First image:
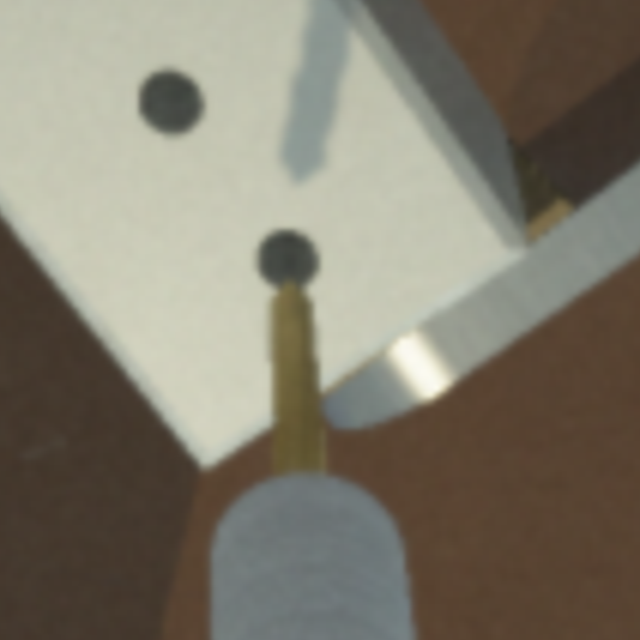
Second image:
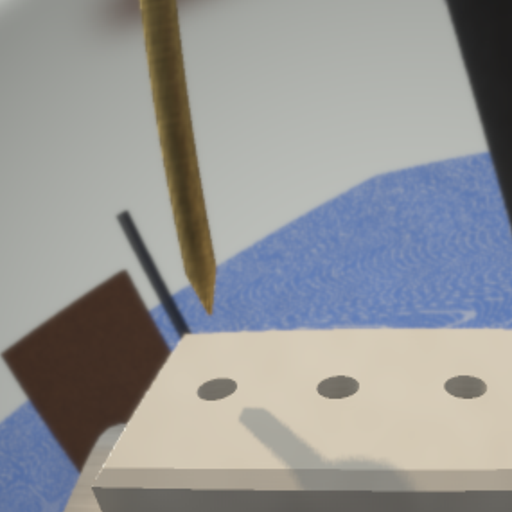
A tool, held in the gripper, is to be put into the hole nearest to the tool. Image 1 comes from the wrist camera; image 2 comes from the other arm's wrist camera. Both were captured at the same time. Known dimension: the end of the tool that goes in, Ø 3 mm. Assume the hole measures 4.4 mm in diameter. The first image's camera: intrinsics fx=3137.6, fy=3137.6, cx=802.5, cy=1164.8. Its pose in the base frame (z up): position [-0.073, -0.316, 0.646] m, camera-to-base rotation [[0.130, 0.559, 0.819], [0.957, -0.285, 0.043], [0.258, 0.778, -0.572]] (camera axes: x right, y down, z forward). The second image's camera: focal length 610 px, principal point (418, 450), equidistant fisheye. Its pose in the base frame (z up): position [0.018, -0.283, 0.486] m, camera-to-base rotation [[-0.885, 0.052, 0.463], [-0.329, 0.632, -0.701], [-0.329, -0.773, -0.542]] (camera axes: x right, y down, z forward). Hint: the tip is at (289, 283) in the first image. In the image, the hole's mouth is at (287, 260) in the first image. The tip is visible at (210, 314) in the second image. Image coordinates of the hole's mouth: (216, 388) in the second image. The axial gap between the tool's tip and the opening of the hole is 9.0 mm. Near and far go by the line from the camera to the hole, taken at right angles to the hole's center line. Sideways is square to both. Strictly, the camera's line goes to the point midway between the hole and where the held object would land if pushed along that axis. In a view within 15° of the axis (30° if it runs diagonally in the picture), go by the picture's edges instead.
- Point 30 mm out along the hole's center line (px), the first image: (292, 424)
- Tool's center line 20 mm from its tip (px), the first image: (297, 407)
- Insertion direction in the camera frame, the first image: [-0.14, -0.57, 0.81]
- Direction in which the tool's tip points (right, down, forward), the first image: [-0.15, -0.60, 0.79]
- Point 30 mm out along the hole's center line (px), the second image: (169, 94)
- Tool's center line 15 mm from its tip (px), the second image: (180, 161)
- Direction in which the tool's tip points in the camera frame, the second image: [0.04, 0.79, 0.61]
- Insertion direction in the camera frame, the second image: [0.00, 0.78, 0.62]
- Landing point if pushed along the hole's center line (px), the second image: (225, 393)
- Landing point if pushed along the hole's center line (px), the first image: (287, 239)
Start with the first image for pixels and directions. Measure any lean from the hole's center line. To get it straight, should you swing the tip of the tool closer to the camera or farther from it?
farther
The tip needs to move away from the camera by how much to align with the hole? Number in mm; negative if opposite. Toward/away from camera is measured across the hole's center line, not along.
1
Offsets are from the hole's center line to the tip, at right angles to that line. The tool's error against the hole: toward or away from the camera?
Toward
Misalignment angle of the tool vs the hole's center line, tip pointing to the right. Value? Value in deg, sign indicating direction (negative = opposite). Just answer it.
-0.8
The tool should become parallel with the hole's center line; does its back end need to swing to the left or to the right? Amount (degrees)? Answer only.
0.8° left
